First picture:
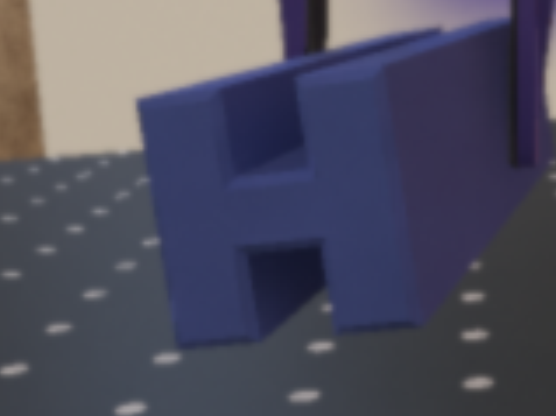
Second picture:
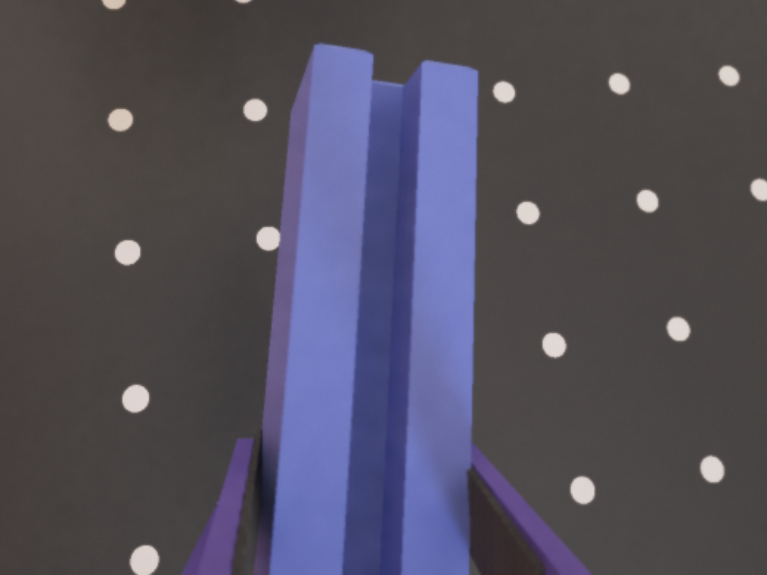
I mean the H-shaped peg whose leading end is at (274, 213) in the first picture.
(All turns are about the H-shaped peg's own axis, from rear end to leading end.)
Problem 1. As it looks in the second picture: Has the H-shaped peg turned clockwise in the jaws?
Yes
